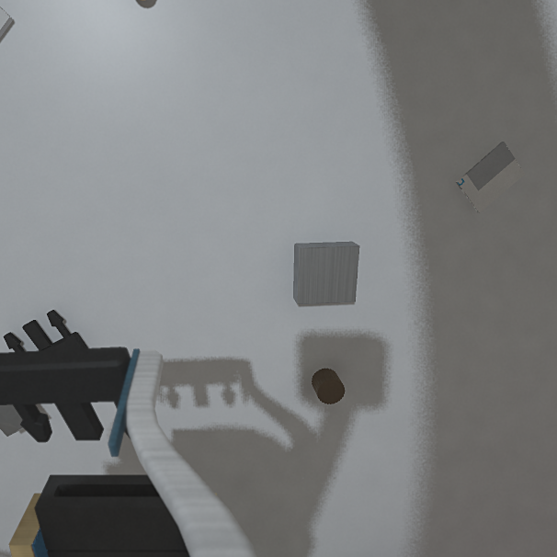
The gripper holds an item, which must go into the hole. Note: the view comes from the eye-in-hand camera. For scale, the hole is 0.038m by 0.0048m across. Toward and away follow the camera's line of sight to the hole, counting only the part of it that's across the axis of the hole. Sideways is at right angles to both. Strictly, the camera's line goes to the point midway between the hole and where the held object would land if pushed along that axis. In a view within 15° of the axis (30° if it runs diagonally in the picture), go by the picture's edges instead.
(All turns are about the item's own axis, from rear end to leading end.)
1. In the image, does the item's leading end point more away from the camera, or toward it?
away
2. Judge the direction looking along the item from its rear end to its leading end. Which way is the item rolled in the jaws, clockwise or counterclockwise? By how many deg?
clockwise, 5°
